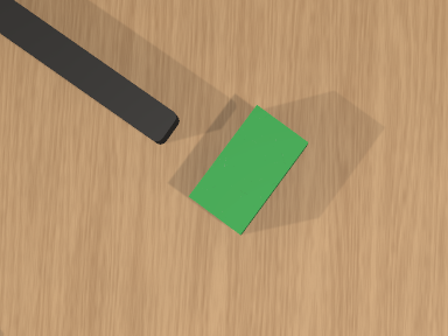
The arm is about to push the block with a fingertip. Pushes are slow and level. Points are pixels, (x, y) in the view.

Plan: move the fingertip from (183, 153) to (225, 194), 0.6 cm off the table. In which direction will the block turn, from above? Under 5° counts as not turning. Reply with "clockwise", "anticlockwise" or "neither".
anticlockwise
